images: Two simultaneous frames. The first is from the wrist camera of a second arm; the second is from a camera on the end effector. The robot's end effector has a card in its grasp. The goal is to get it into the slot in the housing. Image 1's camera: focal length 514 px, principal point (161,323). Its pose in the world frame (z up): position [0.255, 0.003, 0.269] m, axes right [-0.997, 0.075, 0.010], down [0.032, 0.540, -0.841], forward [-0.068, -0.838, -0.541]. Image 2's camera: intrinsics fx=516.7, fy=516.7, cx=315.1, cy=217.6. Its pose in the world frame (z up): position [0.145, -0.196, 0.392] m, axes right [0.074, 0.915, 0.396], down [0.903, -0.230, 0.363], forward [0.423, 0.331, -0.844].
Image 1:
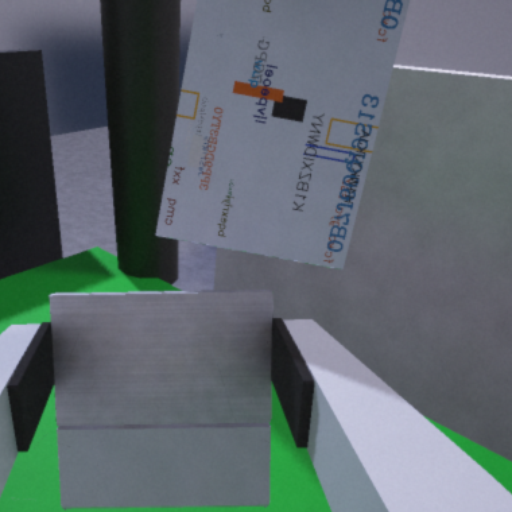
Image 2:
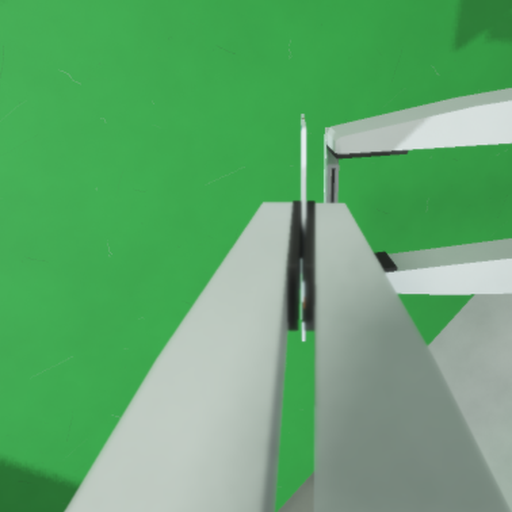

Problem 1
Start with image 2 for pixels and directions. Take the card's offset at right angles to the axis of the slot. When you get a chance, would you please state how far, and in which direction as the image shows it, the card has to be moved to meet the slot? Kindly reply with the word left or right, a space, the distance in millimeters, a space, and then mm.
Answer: right 12.1 mm
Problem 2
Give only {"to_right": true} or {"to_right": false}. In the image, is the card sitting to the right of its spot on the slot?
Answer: {"to_right": false}
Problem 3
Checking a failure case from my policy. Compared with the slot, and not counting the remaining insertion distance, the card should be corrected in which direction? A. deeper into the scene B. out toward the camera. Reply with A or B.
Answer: A
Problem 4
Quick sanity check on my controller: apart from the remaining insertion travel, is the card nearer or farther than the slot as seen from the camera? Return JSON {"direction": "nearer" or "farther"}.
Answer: {"direction": "nearer"}
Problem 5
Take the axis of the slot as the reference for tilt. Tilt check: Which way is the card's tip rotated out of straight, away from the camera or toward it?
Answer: The tip is rotated 11.4° away from the camera.
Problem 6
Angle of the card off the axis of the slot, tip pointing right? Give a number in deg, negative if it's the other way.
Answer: -1.7
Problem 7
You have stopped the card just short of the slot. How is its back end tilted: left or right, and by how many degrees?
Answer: Right, 1.7°
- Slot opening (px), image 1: (160,292)
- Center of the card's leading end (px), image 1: (249,252)
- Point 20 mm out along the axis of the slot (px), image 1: (159,214)
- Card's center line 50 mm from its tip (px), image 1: (289,65)
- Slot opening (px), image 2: (331,226)
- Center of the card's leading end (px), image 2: (302,181)
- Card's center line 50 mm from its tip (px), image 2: (303,208)
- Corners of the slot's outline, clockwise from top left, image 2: (331,171), (334,171), (331,277), (328,277)
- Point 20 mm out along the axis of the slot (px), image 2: (333,248)
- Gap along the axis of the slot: 9.4 mm
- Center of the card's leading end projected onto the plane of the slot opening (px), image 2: (302,173)
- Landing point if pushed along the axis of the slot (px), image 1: (249,286)
